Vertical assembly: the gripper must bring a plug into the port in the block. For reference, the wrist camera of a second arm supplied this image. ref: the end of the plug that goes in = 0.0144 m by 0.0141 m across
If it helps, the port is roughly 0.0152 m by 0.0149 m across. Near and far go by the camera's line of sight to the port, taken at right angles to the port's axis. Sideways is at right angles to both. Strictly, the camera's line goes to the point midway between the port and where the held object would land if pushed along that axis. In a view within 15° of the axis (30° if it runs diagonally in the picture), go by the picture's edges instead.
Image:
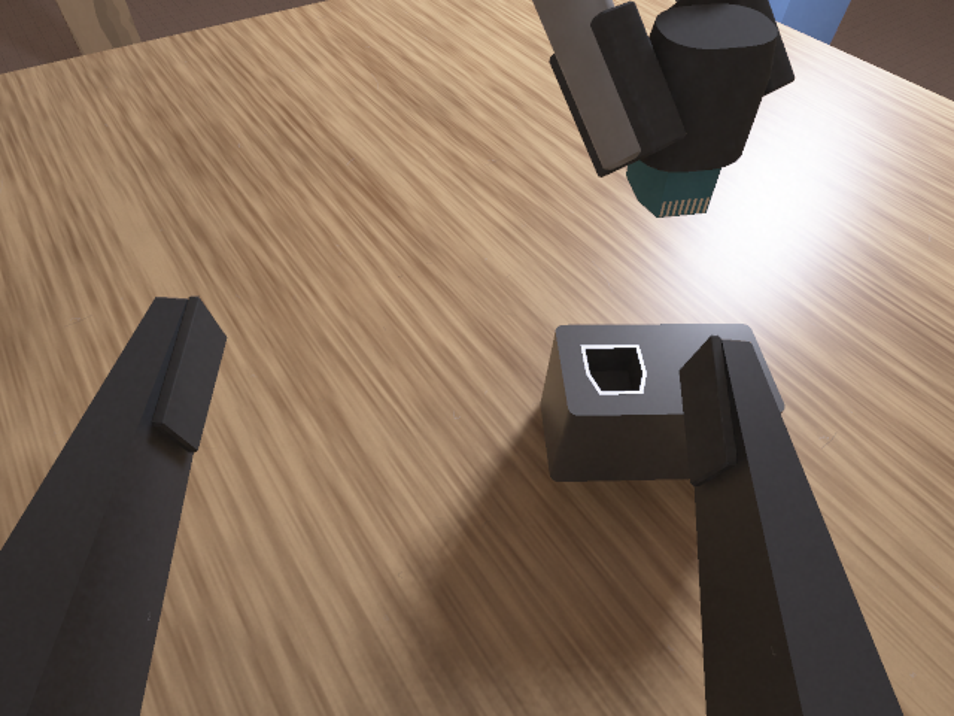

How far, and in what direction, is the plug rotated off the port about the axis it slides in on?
4 degrees counterclockwise

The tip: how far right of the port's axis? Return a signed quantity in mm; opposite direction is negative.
-1

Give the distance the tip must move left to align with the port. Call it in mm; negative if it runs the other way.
-1

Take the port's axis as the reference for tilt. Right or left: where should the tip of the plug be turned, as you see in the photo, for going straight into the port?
left

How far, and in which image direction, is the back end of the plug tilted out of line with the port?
3° to the left

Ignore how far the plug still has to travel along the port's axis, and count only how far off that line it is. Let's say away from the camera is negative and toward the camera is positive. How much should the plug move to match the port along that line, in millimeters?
-1 mm

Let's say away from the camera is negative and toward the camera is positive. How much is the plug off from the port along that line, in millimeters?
+1 mm

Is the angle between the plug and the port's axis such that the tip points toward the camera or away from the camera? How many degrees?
Away, 1 degree
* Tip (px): (669, 194)
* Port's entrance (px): (615, 369)
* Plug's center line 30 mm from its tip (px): (711, 39)
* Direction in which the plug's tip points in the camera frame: [0.03, 0.62, 0.78]
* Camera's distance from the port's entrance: 17.0 cm
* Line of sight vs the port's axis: 40 degrees

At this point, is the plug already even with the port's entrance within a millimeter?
No
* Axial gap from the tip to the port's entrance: 58 mm
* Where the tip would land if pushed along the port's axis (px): (609, 369)
